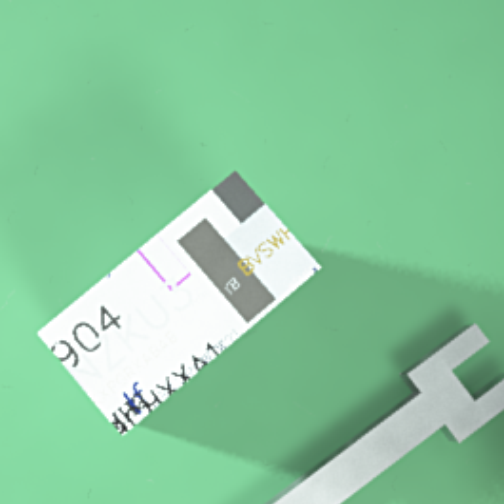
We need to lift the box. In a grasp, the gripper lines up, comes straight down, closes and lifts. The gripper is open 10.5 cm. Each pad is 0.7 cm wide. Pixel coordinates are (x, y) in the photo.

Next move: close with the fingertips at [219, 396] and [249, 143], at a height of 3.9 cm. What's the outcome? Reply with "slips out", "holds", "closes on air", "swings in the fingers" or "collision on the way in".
slips out
